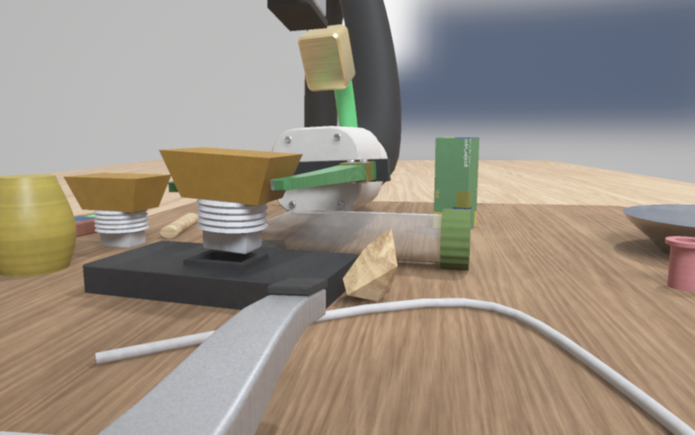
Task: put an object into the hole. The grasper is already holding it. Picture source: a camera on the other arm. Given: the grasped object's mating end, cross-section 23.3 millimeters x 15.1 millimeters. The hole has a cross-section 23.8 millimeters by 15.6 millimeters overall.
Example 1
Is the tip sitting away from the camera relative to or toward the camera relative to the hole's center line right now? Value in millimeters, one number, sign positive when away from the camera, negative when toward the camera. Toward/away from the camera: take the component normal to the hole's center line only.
+5
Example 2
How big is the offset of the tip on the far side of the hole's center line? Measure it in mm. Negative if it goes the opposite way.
+5
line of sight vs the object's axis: 76°
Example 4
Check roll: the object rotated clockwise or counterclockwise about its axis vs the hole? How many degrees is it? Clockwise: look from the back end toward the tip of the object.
clockwise, 1°
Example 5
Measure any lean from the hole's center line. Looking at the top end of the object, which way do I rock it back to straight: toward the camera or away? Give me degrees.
Away from the camera, 2°
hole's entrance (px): [226, 256]
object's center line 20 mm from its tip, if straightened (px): [231, 206]
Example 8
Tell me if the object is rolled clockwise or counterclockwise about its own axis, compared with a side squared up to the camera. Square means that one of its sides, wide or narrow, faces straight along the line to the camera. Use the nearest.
clockwise
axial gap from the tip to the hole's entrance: 3 mm
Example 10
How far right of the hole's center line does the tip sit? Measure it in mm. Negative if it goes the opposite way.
+3
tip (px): [232, 247]
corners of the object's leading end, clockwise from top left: [204, 248], [220, 241], [260, 247], [245, 253]
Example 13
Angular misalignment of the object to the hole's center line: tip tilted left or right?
left
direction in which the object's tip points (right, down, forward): [-0.05, 0.98, 0.18]
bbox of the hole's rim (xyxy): [195, 251, 257, 262]
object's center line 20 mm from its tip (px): [232, 206]
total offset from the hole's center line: 5 mm
